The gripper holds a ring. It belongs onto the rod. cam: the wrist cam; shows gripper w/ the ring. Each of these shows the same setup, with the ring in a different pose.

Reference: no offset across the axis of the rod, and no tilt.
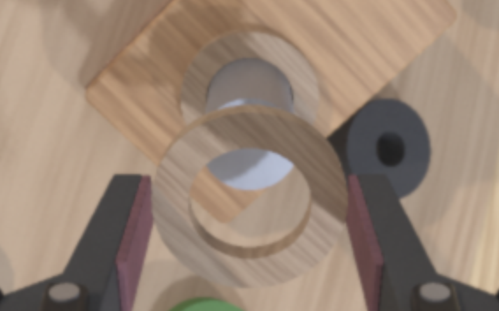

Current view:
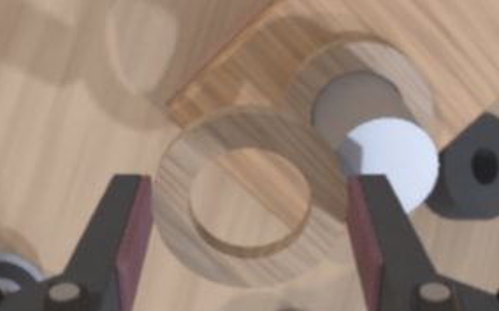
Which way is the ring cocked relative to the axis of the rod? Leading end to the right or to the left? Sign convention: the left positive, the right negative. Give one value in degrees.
-1.5
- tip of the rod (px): (384, 170)
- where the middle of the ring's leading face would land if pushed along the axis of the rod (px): (249, 185)
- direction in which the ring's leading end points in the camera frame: [0.00, -0.33, 0.94]

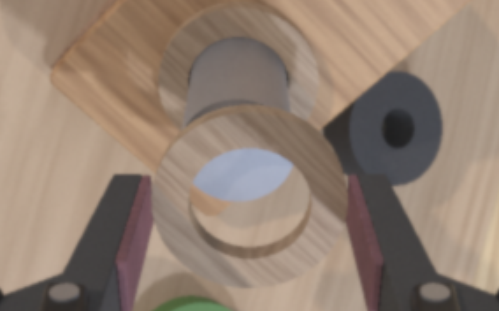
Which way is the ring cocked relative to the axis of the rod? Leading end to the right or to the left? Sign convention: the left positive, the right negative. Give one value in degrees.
-0.4
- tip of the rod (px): (237, 152)
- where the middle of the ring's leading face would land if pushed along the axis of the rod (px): (249, 188)
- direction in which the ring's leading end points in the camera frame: [0.00, -0.33, 0.94]

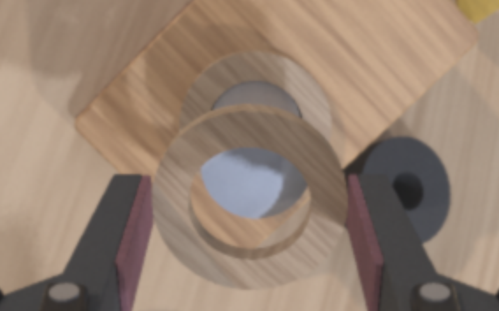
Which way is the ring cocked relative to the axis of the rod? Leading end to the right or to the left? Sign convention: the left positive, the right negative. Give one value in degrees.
-2.7
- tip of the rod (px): (256, 166)
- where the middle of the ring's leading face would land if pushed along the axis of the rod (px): (250, 185)
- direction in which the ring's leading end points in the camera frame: [0.05, -0.29, 0.96]

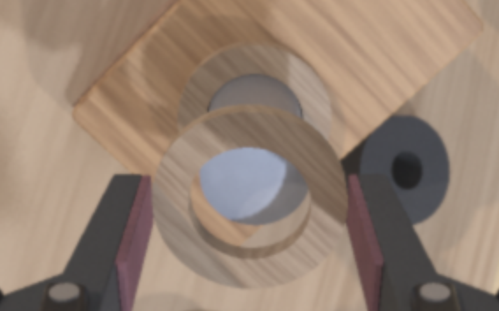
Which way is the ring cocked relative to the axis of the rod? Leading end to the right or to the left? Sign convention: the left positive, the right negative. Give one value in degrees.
-2.9
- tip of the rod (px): (255, 176)
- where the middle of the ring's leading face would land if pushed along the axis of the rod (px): (250, 183)
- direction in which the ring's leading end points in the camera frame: [0.05, -0.31, 0.95]

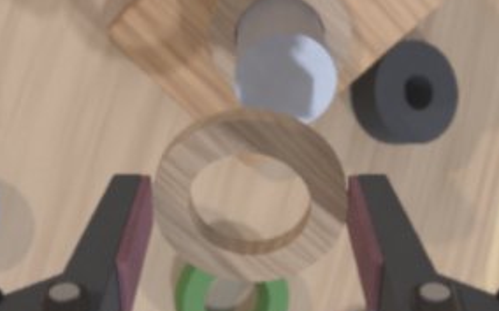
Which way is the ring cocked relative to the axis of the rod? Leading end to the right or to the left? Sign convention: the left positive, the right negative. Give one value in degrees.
-3.2
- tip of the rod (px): (285, 81)
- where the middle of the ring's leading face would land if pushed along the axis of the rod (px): (250, 137)
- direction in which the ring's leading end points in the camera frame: [0.05, -0.45, 0.89]

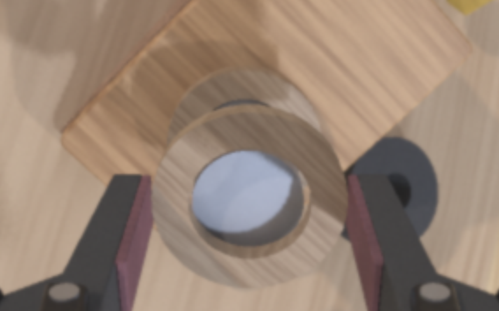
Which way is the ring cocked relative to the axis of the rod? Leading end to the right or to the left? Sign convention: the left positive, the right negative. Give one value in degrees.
-1.7
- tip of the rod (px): (248, 203)
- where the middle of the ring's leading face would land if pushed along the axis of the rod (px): (249, 189)
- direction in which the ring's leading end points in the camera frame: [0.00, -0.33, 0.94]

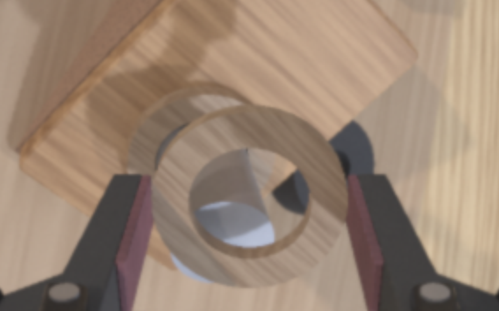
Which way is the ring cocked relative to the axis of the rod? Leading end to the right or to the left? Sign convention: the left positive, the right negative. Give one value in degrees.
-8.2
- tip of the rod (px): (222, 244)
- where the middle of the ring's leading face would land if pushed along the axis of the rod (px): (244, 179)
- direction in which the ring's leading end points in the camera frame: [0.00, -0.33, 0.94]
